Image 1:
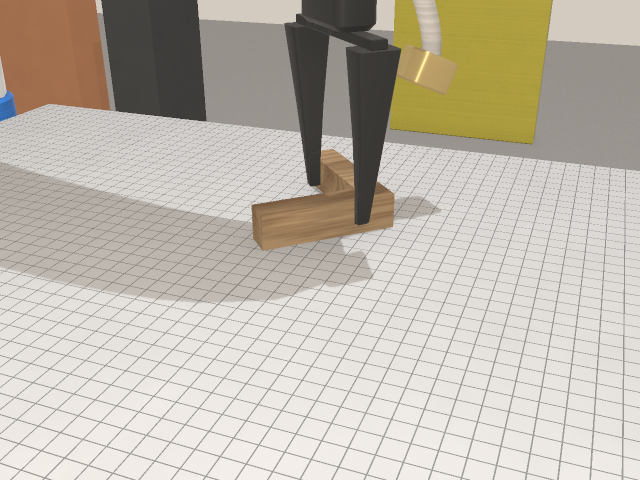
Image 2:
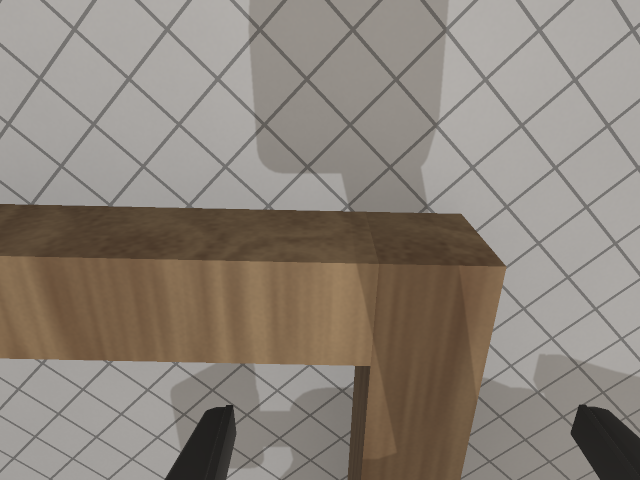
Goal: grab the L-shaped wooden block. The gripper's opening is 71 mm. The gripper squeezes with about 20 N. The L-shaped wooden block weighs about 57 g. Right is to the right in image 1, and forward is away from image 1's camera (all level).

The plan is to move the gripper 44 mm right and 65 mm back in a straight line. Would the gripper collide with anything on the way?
Yes.
